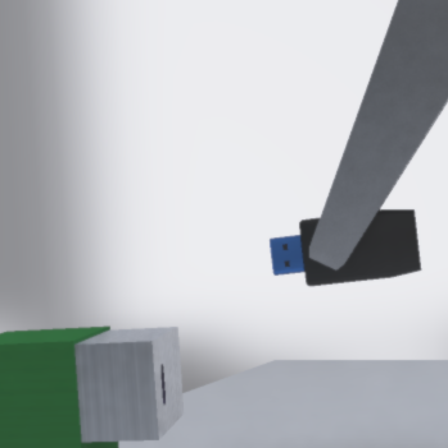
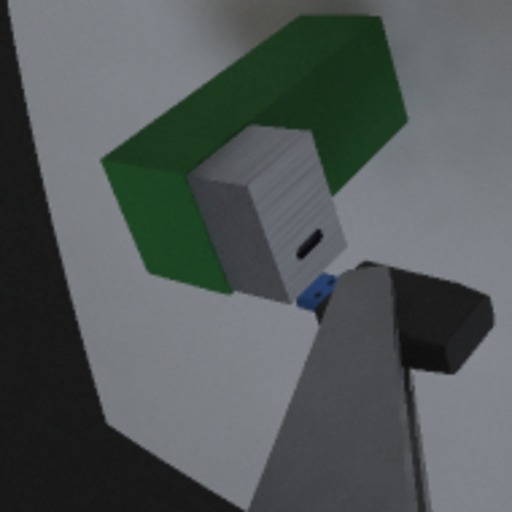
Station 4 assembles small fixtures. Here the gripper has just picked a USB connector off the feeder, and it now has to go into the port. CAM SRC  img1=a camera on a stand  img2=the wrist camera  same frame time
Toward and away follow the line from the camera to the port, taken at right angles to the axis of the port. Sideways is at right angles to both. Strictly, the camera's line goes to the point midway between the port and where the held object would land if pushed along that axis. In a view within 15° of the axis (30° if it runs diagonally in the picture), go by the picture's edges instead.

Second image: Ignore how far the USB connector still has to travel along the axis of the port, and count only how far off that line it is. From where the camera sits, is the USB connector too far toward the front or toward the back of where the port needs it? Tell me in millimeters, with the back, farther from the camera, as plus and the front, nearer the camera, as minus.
-27.1 mm

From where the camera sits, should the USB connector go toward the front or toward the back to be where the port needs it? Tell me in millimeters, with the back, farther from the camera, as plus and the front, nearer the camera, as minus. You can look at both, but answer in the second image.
+27.1 mm

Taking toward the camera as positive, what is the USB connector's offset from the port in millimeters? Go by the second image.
27.1 mm

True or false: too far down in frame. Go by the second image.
True

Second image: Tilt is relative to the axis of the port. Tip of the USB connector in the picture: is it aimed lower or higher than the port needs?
higher

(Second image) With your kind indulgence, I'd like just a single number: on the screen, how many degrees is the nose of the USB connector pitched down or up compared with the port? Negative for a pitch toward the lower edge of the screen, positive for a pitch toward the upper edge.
+4°

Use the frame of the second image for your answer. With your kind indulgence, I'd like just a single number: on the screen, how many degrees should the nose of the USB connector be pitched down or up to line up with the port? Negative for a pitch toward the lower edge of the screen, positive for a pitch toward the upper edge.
-4°
